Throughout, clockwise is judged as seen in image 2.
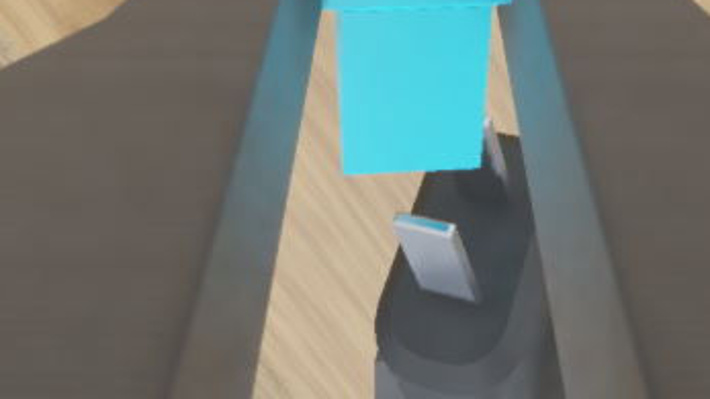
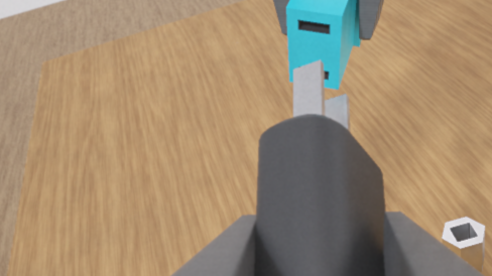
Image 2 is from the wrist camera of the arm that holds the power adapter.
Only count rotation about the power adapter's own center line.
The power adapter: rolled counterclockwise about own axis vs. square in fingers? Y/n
Yes
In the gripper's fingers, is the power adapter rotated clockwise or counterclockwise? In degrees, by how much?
Counterclockwise, 26.2°
